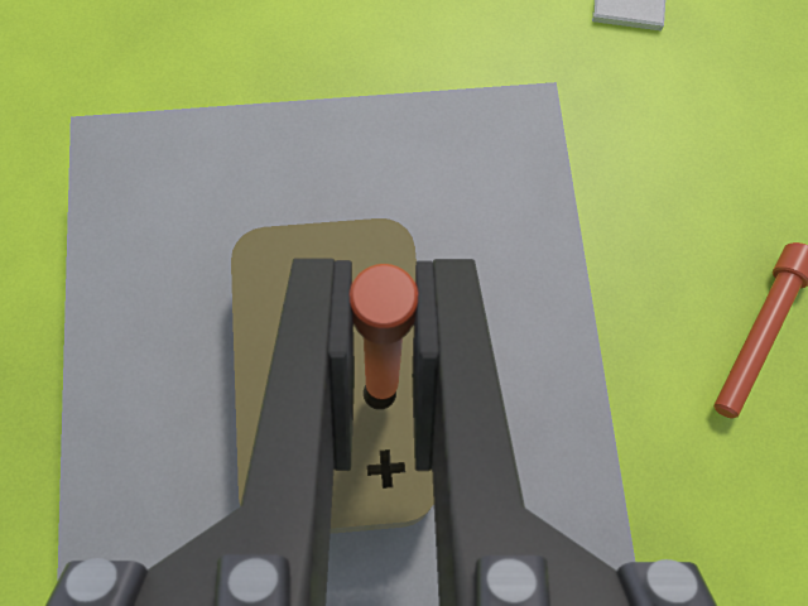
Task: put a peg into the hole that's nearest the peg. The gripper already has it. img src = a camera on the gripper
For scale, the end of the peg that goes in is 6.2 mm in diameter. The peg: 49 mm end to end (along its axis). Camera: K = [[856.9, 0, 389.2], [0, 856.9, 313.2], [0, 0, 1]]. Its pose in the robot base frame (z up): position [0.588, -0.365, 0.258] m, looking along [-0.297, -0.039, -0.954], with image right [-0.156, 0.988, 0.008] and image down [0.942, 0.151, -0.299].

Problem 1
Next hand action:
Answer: It's lined up and straight, so slide it straight in.

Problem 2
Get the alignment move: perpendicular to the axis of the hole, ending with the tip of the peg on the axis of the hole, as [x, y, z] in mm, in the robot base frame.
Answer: [0.4, -0.4, 0.0]

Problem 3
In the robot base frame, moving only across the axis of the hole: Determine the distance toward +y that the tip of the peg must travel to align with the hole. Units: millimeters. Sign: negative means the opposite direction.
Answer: 0

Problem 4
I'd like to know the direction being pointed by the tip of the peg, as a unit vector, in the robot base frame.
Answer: [0.03, 0.00, -1.00]

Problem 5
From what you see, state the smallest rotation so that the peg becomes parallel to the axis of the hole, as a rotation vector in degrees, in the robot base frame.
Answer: [0, 2, 0]
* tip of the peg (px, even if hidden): (382, 383)
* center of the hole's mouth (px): (379, 393)
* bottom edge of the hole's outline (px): (379, 409)
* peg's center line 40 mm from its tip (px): (383, 315)
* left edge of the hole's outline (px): (362, 393)
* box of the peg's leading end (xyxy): [369, 371, 394, 396]
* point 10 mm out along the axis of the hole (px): (379, 381)
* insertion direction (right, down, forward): [-0.01, 0.30, 0.95]
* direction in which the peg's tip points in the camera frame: [-0.01, 0.33, 0.95]

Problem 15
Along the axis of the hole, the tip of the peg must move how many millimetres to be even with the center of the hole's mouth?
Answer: Unclear when looking along the axis: about 1 to 19 mm. A side view would help.
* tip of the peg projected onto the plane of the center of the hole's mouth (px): (382, 391)
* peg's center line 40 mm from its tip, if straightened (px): (381, 322)
